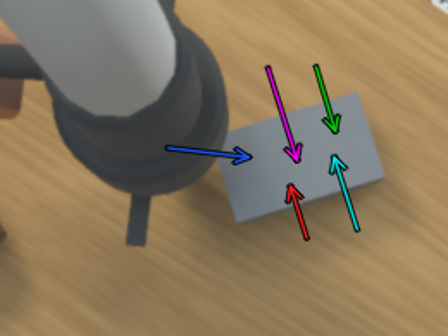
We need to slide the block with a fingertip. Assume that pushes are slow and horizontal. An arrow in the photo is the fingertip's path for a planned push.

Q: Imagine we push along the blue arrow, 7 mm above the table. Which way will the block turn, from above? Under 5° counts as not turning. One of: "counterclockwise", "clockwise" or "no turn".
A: no turn
